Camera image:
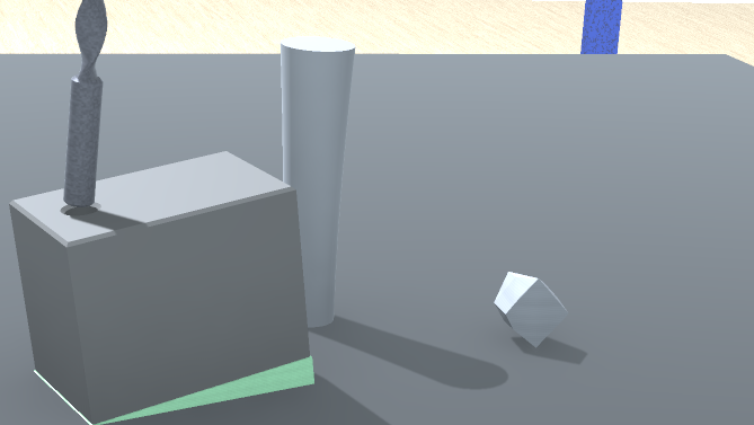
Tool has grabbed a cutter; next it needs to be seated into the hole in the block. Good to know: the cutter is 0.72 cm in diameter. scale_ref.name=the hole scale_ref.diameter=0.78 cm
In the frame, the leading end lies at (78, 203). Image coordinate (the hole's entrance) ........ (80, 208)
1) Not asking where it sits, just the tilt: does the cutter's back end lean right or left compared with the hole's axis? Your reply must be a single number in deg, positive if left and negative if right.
-11
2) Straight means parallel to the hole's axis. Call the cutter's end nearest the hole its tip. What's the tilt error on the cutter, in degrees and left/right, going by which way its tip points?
11° left
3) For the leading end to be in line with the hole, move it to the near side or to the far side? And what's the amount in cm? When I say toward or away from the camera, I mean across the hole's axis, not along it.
far side, 0.23 cm
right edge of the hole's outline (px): (97, 206)
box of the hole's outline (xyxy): [63, 202, 97, 214]
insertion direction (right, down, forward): [0.03, 0.91, 0.41]
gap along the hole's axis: 0.21 cm
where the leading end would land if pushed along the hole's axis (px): (79, 212)
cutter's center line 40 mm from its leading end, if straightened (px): (55, 37)
